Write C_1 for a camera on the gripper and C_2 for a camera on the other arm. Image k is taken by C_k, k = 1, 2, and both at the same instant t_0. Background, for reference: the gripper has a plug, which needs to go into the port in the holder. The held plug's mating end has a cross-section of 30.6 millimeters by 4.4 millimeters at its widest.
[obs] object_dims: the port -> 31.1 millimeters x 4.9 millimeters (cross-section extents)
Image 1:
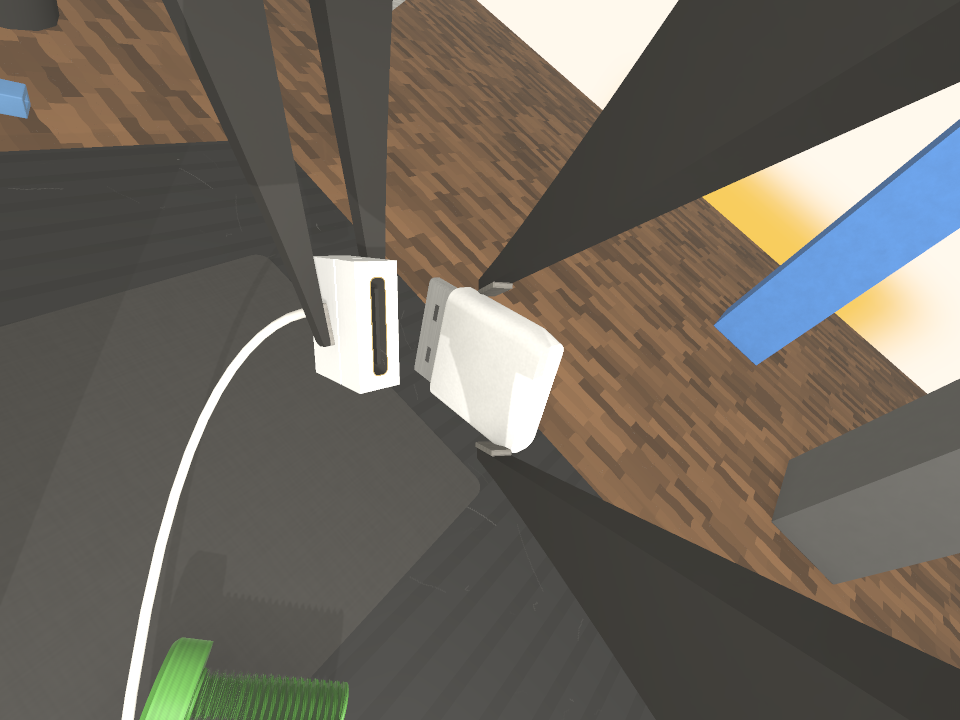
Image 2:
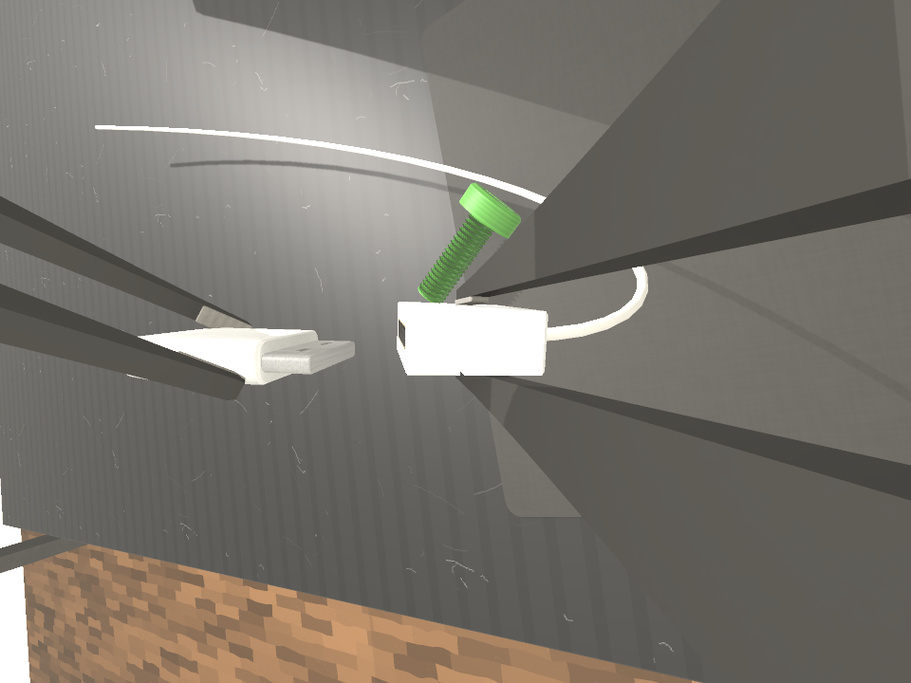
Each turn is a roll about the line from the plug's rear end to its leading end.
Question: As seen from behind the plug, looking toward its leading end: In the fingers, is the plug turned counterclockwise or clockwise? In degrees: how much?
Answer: Counterclockwise, 12.8°

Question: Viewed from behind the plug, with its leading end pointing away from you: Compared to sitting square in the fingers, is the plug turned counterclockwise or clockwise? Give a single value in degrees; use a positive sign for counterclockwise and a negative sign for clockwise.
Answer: +12.8

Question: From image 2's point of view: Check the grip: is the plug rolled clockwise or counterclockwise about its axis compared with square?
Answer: Clockwise

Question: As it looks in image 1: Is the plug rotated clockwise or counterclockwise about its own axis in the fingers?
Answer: Counterclockwise
